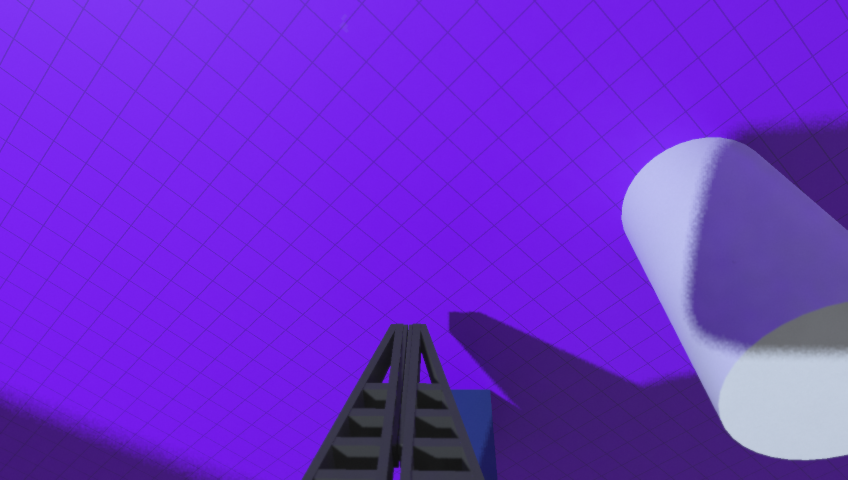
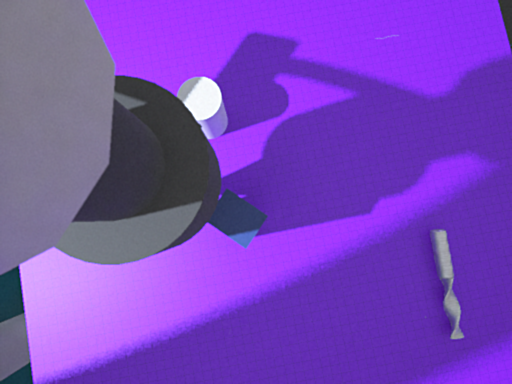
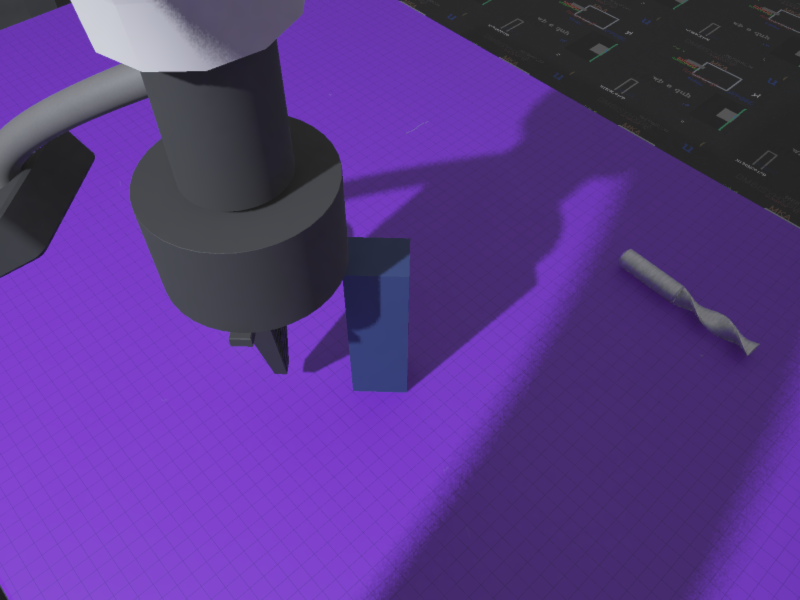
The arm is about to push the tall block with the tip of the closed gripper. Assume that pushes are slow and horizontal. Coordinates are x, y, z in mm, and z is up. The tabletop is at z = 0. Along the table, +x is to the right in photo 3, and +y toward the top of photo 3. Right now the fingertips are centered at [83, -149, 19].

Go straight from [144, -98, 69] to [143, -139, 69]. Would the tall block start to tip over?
Yes
